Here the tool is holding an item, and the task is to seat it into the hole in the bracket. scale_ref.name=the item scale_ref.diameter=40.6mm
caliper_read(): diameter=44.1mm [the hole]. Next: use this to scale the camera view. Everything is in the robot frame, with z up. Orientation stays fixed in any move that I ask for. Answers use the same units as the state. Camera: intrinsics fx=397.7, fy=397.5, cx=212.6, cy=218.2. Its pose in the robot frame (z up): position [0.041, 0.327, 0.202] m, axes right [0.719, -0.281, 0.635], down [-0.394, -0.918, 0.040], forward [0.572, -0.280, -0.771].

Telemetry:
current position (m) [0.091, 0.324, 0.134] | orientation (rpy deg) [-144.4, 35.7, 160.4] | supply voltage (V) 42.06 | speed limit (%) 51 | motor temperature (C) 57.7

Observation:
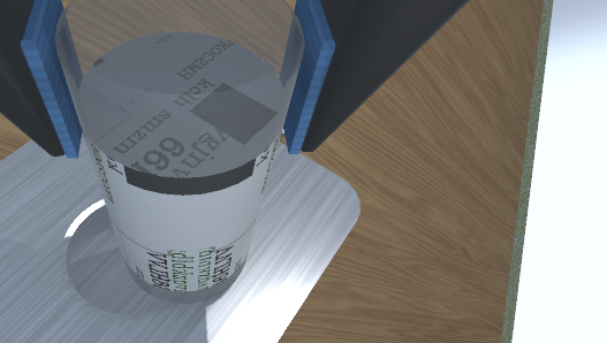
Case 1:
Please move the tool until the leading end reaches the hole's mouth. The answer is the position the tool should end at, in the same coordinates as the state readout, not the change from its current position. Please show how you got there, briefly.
Now at [0.091, 0.324, 0.134]
Move by [-0.012, 0.003, -0.012]
x: 0.091 - 0.012 = 0.079
y: 0.324 + 0.003 = 0.327
z: 0.134 - 0.012 = 0.122
So: [0.079, 0.327, 0.122]
